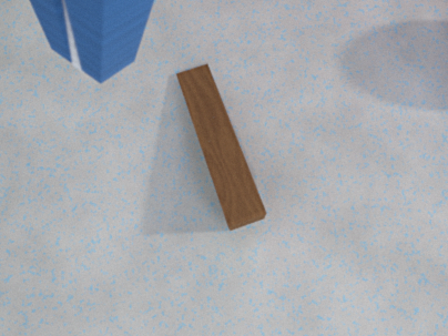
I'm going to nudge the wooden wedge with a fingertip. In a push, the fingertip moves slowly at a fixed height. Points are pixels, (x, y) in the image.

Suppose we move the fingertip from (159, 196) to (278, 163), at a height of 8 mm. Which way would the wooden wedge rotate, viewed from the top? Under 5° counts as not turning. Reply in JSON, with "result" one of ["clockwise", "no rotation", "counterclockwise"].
{"result": "counterclockwise"}
